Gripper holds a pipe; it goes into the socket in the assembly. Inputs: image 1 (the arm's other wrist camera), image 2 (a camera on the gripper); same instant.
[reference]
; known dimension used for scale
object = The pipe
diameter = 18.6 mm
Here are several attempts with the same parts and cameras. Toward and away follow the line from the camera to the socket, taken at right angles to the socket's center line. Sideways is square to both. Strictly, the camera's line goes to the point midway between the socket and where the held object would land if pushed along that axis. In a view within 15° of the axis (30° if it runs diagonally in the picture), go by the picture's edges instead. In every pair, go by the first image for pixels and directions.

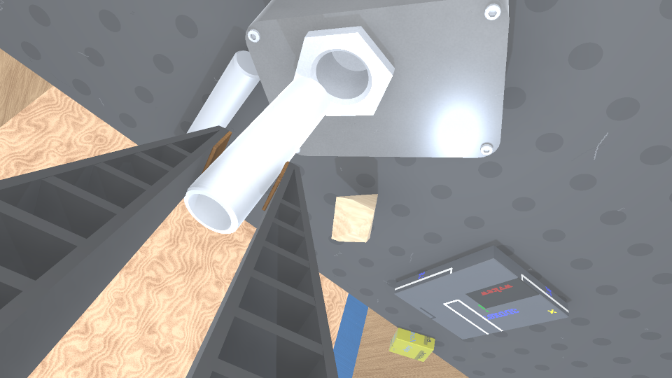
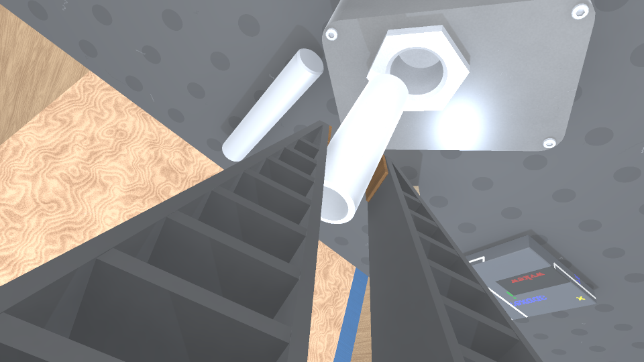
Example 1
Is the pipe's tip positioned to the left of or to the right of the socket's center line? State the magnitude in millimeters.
Left, 8.0 mm
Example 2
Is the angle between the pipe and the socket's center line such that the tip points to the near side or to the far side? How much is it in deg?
0 deg
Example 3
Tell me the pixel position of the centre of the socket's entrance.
(340, 78)
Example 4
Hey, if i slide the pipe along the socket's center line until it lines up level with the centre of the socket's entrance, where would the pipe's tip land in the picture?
(317, 81)

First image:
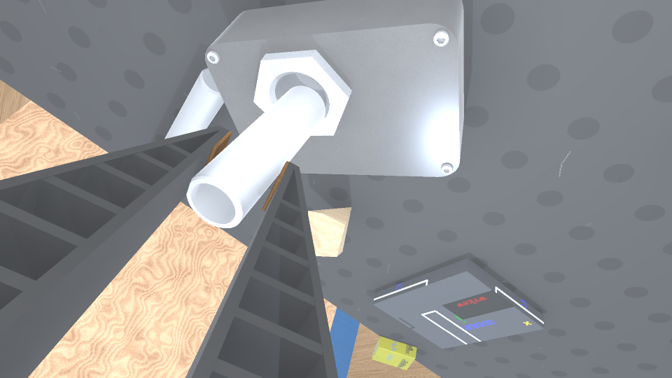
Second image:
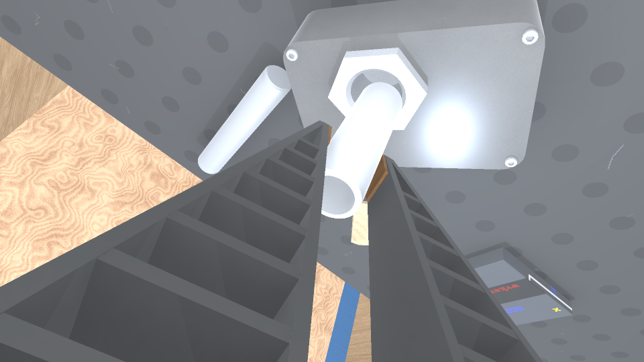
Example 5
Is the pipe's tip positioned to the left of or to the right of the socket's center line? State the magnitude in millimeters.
Right, 3.3 mm
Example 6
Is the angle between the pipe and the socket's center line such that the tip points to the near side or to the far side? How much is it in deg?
Far side, 8 deg
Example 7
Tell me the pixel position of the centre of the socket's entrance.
(299, 100)
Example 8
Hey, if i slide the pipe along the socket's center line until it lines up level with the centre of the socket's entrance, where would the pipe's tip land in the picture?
(306, 104)

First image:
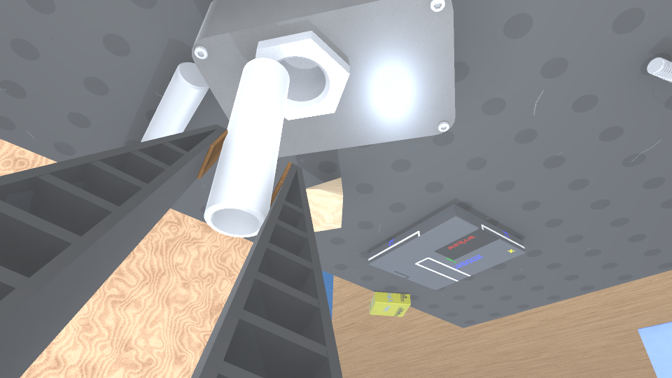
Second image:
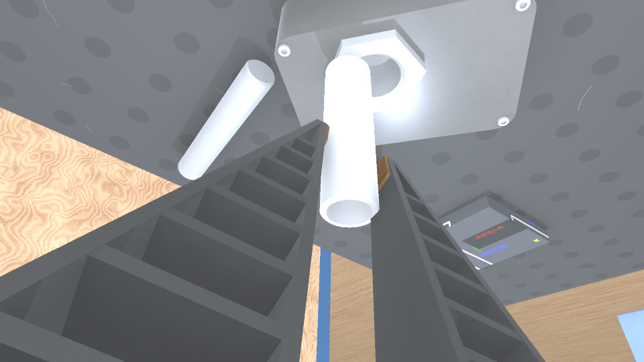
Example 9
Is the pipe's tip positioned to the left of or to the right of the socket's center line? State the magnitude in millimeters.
Left, 13.0 mm
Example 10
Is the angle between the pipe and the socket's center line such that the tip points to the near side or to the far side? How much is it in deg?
0 deg
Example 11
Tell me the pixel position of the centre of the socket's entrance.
(298, 83)
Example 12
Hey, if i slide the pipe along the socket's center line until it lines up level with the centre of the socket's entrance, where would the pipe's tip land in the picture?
(267, 71)

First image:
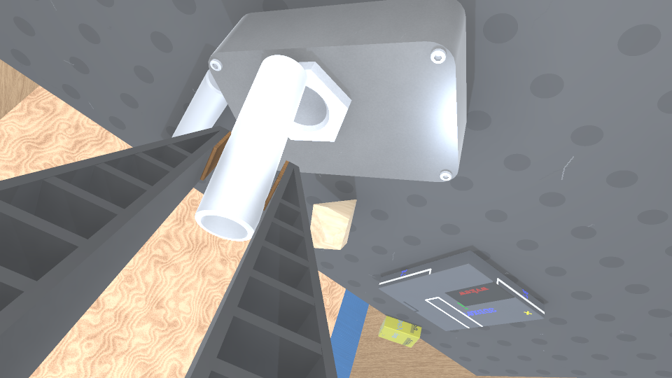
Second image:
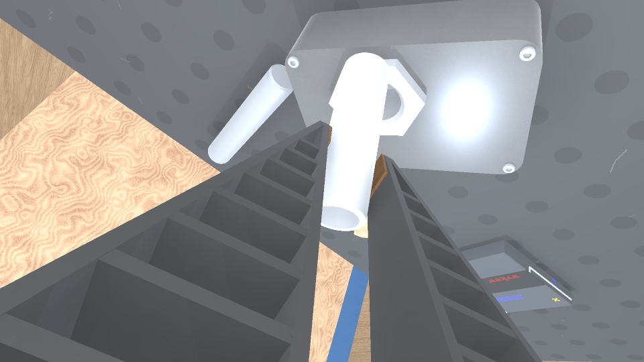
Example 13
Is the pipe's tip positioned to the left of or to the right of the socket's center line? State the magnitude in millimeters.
Left, 12.2 mm
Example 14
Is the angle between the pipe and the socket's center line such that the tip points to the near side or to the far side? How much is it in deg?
Near side, 1 deg
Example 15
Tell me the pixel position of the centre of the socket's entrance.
(299, 108)
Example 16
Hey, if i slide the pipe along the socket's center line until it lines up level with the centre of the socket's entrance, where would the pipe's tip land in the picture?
(285, 72)

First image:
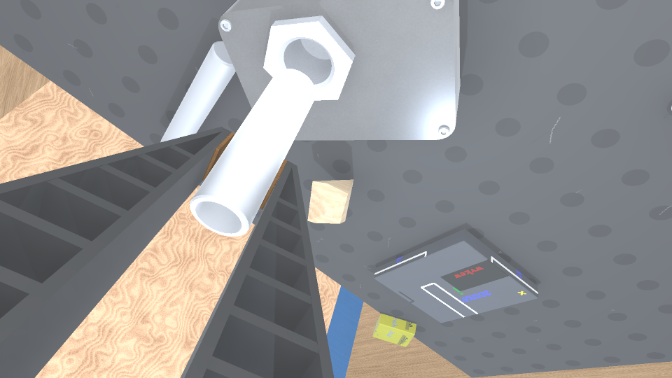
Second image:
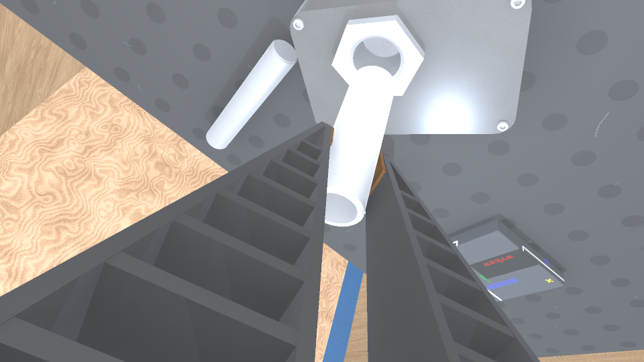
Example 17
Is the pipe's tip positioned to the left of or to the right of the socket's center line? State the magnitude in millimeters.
Right, 0.7 mm
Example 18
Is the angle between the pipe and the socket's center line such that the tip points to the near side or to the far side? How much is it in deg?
0 deg
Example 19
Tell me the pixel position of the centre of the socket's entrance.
(306, 64)
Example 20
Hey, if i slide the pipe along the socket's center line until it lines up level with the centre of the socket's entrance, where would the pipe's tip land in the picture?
(311, 59)

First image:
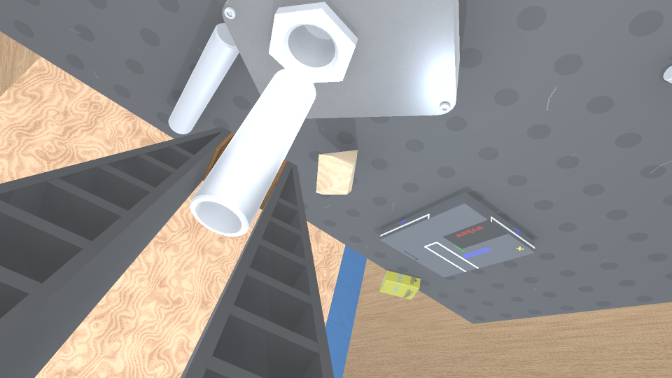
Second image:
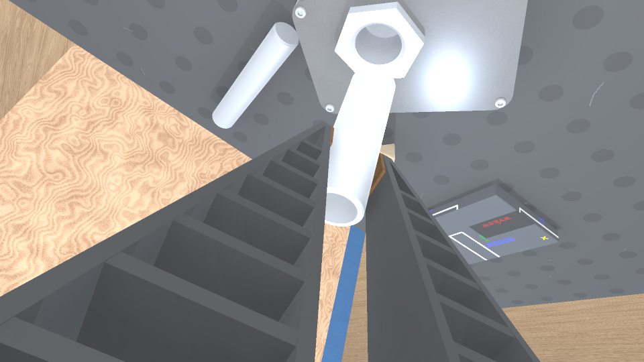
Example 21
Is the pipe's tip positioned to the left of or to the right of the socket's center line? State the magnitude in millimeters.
Right, 0.2 mm
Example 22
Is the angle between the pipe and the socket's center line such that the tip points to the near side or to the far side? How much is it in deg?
Far side, 5 deg
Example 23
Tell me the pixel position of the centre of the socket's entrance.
(310, 49)
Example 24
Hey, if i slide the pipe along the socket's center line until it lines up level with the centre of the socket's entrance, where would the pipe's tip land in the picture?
(315, 39)
